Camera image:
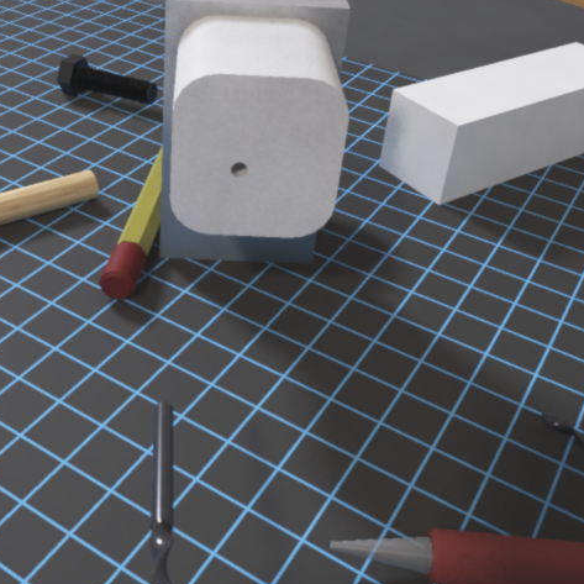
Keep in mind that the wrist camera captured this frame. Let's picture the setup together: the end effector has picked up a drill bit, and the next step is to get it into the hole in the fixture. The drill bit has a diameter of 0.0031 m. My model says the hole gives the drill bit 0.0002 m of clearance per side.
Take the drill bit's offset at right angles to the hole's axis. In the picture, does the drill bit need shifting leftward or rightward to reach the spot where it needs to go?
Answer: It needs shifting rightward.
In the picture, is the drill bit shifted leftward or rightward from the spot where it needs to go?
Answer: It's shifted leftward.
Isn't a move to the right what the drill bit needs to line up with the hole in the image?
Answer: Yes
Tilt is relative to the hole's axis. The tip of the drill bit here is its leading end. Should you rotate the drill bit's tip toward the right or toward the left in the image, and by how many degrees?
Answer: Toward the right, 2°
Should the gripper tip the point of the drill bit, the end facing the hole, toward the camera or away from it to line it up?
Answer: Toward the camera
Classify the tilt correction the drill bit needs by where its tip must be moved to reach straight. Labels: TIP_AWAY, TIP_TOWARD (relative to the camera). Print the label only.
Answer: TIP_TOWARD
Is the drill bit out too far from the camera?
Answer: Yes
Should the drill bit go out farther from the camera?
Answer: No
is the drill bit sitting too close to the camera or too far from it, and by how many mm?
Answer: too far from the camera, 12.4 mm
